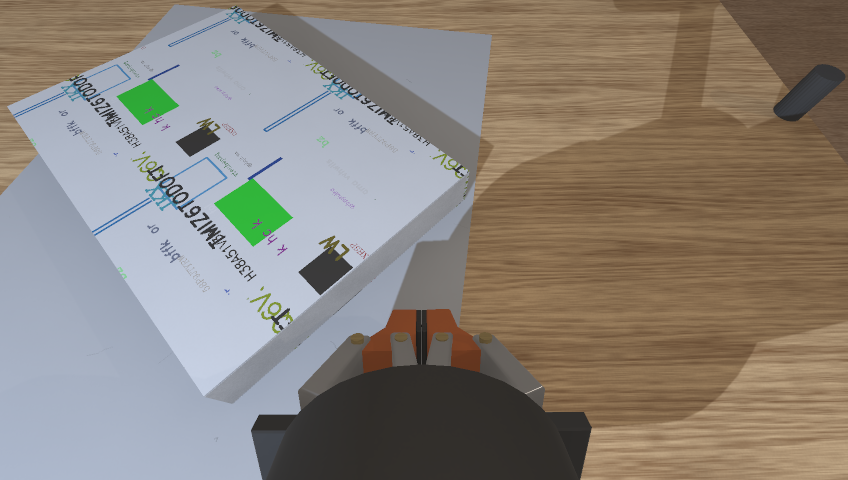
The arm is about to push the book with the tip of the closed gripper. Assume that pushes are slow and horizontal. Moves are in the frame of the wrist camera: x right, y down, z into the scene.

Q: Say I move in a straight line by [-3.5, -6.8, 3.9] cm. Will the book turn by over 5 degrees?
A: Yes

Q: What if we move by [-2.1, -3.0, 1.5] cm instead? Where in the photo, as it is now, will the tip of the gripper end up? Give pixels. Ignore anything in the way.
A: [375, 256]

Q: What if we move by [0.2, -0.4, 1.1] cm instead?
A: [425, 315]

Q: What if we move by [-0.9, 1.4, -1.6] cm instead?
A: [397, 379]

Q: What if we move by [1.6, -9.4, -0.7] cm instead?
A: [461, 97]
